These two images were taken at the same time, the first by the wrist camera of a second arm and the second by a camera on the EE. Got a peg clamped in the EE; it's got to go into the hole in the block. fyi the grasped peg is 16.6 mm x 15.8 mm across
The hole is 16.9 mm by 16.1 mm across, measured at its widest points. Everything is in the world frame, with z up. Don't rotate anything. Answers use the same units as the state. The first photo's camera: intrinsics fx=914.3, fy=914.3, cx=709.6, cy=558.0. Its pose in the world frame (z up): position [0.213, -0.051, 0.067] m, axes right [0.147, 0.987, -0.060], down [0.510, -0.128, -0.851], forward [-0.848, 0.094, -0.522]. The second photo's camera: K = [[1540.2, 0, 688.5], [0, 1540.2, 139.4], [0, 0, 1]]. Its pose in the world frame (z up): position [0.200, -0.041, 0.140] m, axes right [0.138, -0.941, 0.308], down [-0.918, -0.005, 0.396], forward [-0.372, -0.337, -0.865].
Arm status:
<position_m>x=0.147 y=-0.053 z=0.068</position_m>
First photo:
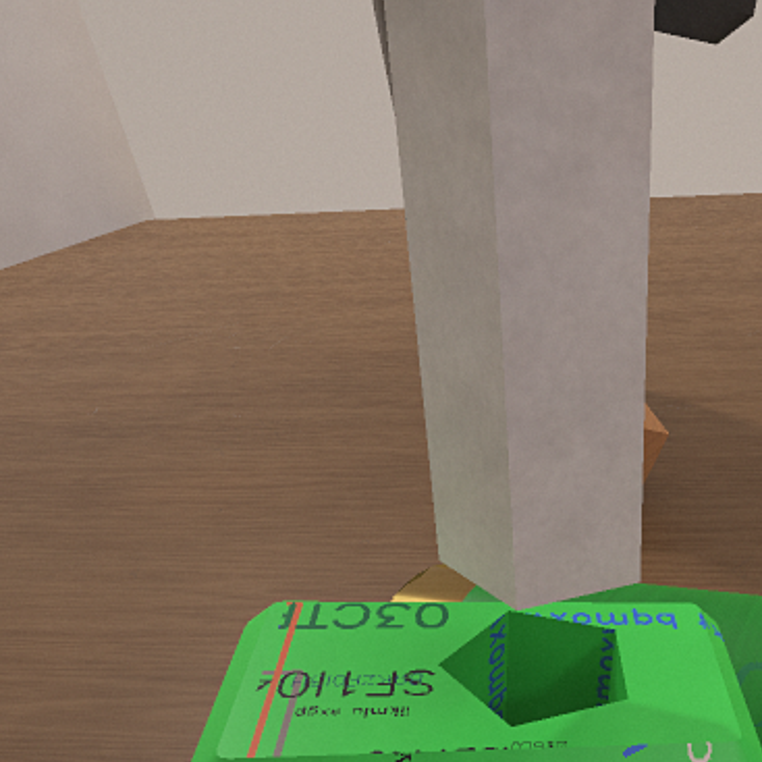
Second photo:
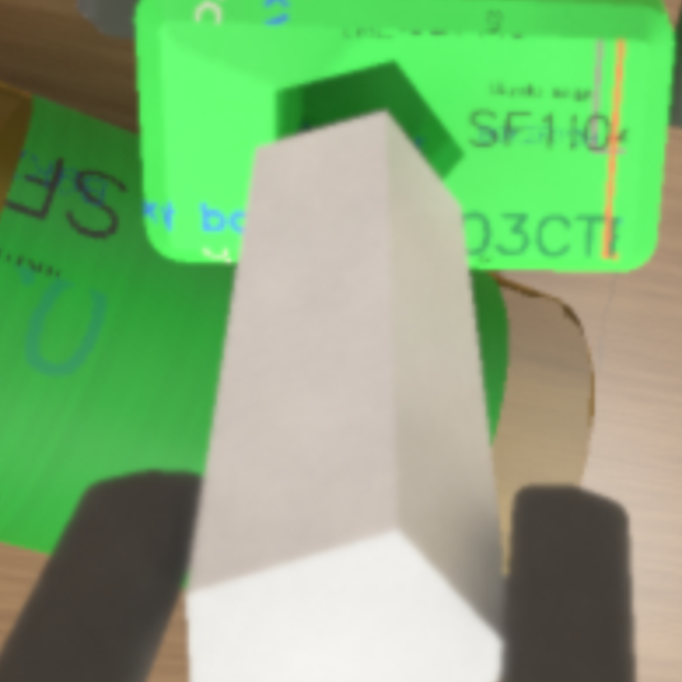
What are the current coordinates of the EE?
x=0.147 y=-0.053 z=0.068
